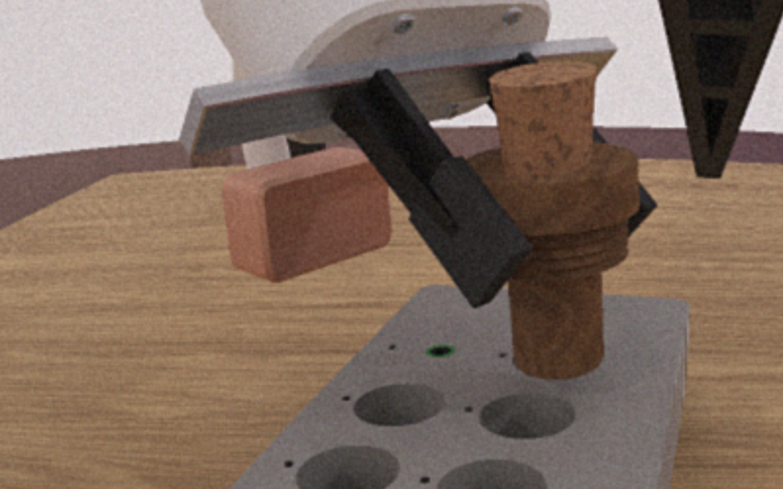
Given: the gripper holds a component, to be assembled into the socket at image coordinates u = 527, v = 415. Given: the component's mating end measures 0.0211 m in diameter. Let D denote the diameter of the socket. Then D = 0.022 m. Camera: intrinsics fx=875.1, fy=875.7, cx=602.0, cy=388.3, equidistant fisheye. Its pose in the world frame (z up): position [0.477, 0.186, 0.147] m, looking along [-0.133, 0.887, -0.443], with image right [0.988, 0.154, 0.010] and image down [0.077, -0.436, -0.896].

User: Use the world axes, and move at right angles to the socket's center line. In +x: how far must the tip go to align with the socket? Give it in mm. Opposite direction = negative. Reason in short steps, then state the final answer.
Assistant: Move right ≈ -7.6 mm, along [0.97, 0.22, 0.00]
Move away from the camera ≈ -11.4 mm, along [-0.22, 0.97, 0.00]
x: -7.6 × 0.97 + -11.4 × -0.22 = -4.9 mm
Final answer: -4.9

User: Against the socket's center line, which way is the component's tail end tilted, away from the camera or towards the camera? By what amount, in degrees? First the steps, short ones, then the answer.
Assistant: If it were straight, the component would be seen about 66° from end-on
It's seen about 63° from end-on
Its tail end leans 66 - 63 = 3° towards the camera, so its tip points away from the camera
Final answer: 3° towards

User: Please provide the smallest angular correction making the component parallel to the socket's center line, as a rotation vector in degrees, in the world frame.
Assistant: [-3, 2, 0]

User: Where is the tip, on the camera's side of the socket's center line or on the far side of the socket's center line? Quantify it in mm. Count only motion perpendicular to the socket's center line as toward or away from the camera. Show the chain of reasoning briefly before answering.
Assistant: Tip at [559, 359], socket at [527, 415]
Gap along the axis ≈ 8.3 mm
Pushed straight in, it lands at [559, 391]
Its miss has a component of 22.6 px away from the camera
Scale that way ≈ 1.98 px/mm
Offset = 22.6 / 1.98 = 11.4 mm
Final answer: 11.4 mm to the far side

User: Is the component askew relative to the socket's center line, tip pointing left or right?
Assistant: Right
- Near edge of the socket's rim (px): [527, 439]
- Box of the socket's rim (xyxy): [479, 393, 575, 439]
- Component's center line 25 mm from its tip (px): [553, 259]
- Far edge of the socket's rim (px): [527, 393]
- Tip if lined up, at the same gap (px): [526, 381]
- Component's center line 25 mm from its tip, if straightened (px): [558, 257]
